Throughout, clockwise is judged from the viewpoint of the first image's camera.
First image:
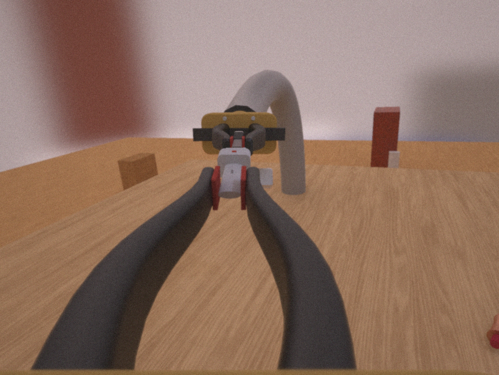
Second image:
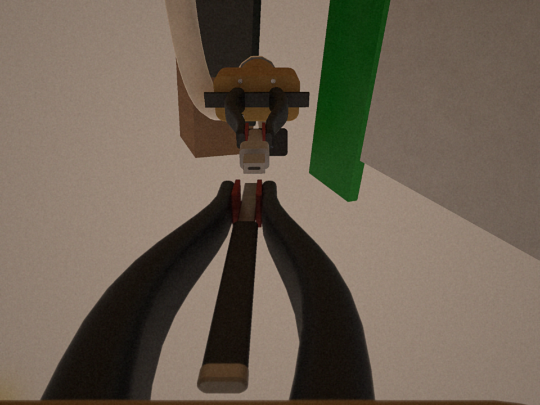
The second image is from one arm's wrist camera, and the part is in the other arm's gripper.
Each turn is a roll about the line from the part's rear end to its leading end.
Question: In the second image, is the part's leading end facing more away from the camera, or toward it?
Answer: toward

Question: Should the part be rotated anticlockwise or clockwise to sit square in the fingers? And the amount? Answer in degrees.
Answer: 0 deg

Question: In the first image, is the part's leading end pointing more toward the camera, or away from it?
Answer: away
